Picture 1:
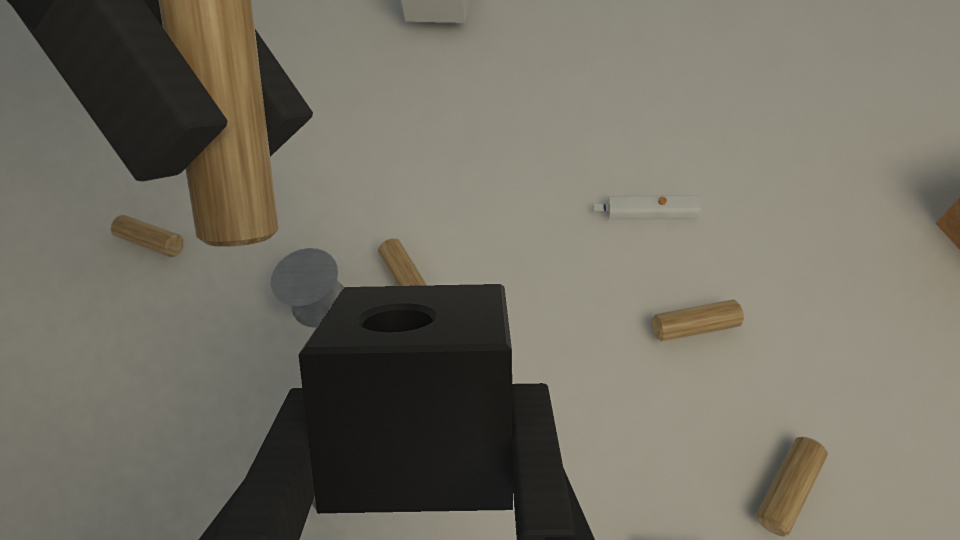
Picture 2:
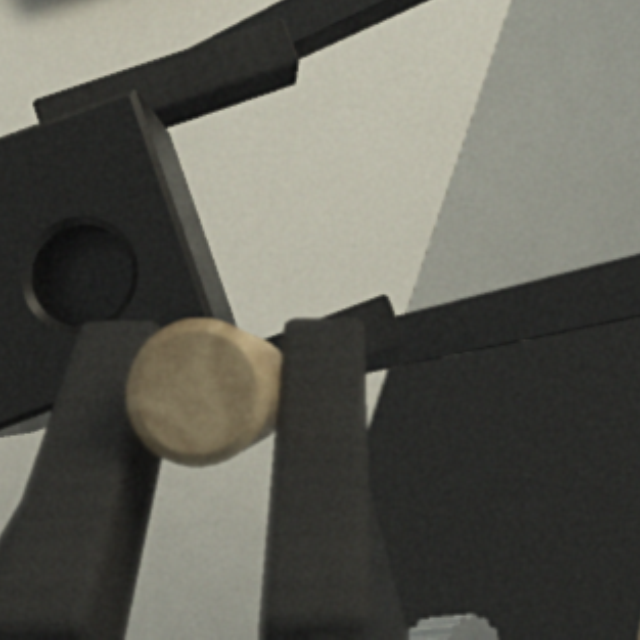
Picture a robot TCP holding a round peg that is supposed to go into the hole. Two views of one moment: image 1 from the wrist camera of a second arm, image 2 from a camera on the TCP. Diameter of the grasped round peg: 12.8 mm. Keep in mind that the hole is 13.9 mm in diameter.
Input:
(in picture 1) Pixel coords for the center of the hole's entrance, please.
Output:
[397, 316]
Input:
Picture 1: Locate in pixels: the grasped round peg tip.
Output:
[239, 238]
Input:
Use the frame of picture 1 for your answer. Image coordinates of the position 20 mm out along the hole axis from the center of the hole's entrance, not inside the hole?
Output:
[390, 219]
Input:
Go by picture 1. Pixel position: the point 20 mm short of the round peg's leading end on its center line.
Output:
[221, 114]
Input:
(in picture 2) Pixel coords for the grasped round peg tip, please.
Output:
[239, 389]
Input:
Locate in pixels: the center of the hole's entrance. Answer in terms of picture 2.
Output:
[80, 274]
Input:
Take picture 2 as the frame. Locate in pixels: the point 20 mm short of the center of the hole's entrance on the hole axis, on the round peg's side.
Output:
[44, 260]
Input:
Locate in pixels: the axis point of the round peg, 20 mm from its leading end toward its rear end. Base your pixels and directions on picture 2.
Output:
[220, 390]
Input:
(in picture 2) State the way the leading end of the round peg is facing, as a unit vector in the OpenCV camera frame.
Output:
[0.01, 0.23, 0.97]
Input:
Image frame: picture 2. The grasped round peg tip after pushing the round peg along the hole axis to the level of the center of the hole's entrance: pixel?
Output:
[254, 388]
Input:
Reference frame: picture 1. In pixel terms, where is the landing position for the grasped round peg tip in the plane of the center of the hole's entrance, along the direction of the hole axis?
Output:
[255, 355]
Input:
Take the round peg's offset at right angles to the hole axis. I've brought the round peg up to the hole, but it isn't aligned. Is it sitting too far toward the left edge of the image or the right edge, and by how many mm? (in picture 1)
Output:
The left edge, 26.4 mm
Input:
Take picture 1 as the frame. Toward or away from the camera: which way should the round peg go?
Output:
Away from the camera
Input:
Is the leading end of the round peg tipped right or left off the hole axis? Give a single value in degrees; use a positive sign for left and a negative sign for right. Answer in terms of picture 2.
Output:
0
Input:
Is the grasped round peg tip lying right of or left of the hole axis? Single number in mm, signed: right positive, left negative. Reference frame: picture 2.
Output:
+24.1
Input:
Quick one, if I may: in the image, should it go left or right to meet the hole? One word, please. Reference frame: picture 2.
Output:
left
